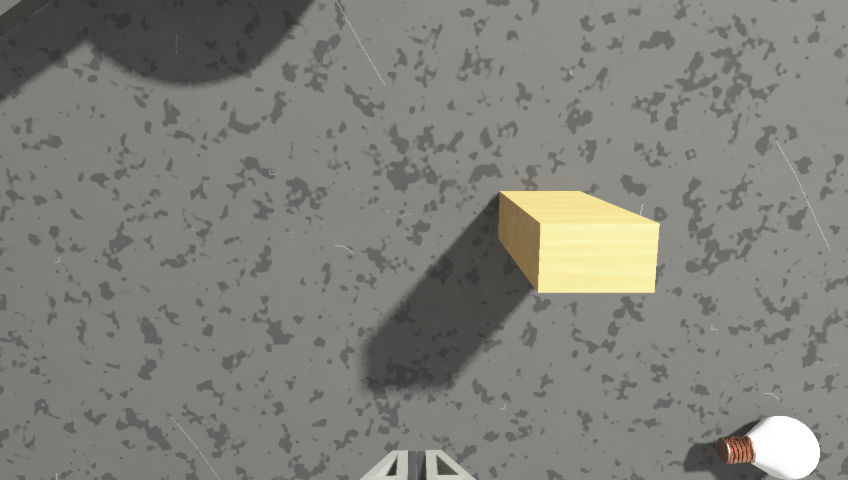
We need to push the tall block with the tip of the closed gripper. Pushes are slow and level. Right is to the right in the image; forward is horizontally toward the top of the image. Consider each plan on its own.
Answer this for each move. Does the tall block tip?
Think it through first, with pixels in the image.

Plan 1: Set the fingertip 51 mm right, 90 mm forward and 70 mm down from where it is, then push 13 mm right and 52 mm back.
Center of mass: (562, 232)
Path: (566, 116) to (595, 265)
The push is 99 mm up, and the edge of the base is 14 mm past the center of mass.
Tipping takes table friction over about 0.1, and most tables have more.
Answer: Yes.

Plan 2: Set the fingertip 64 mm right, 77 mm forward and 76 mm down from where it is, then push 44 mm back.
Center of mass: (562, 232)
Path: (595, 152) to (589, 272)
The push is 92 mm up, and the edge of the base is 12 mm past the center of mass.
Tipping takes table friction over about 0.1, and most tables have more.
Answer: Yes.
